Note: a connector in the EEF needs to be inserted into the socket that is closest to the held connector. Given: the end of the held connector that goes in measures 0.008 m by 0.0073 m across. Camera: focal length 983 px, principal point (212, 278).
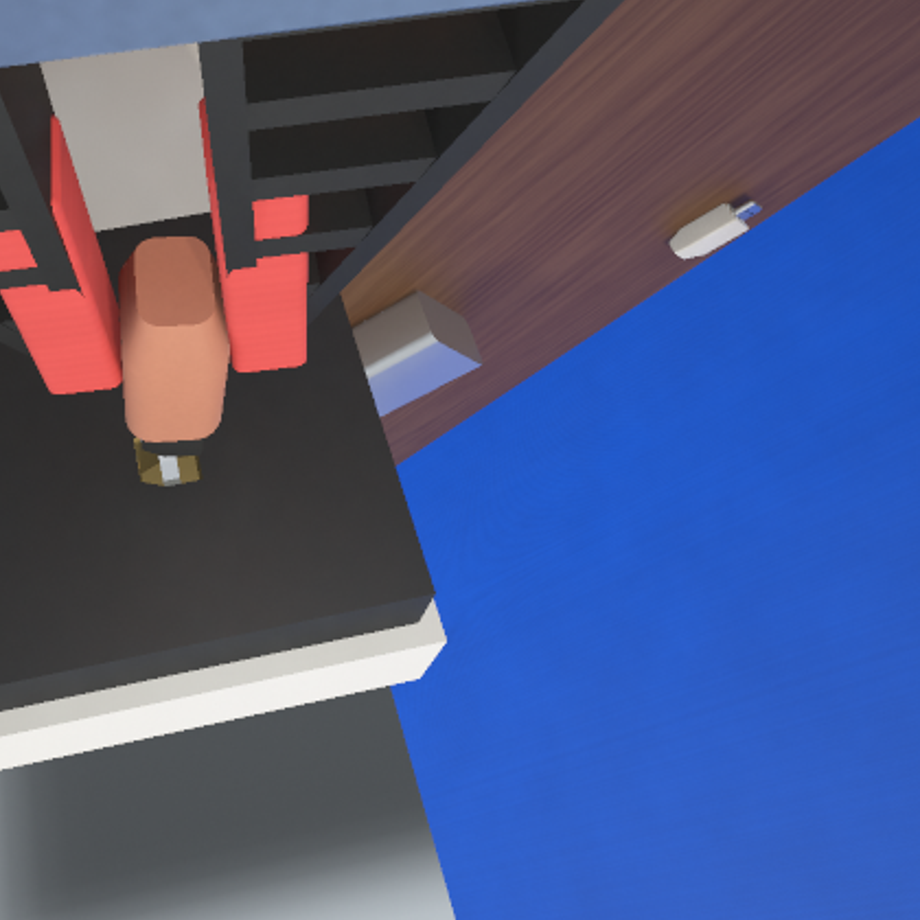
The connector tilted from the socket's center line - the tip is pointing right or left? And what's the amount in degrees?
left, 4 degrees

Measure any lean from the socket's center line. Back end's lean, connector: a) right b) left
a

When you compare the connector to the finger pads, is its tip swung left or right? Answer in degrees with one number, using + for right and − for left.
-7

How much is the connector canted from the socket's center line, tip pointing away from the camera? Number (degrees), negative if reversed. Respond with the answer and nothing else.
1

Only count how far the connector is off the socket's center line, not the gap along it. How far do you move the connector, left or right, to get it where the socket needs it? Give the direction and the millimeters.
0.8 mm left
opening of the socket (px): (167, 454)
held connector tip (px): (169, 427)
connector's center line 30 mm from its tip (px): (173, 299)
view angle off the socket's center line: 23 degrees
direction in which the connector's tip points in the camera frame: [-0.05, 0.54, 0.84]

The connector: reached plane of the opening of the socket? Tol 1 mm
no
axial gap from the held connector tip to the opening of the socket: 7.9 mm
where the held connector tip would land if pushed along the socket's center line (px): (173, 452)
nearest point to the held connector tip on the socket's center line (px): (163, 428)
